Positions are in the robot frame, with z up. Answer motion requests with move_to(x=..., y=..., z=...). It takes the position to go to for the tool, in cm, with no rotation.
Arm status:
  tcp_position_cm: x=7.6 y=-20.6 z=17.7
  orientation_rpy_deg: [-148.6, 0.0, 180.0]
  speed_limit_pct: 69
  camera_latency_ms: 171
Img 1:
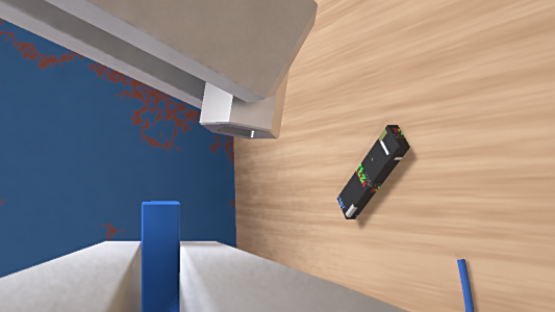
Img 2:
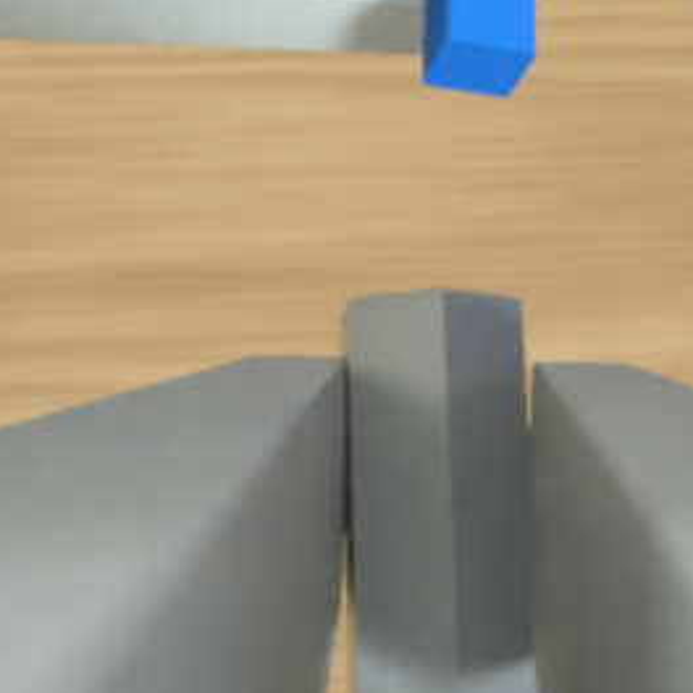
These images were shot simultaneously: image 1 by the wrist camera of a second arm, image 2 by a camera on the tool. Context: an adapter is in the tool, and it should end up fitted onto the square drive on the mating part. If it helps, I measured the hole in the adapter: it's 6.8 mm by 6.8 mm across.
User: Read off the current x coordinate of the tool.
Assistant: 7.6 cm
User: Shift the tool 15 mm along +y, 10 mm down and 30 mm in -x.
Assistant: move_to(x=4.6, y=-19.1, z=16.7)
